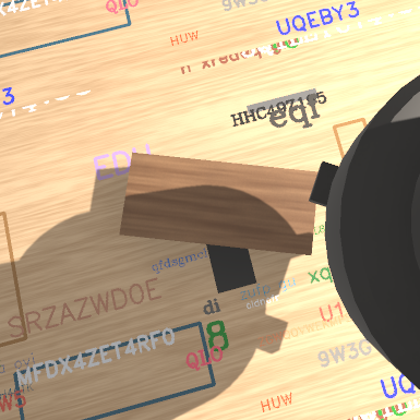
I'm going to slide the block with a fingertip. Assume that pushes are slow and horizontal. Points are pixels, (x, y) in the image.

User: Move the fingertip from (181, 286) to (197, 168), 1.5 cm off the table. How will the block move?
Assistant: It slides, and turns clockwise by about 50° (seen from above).
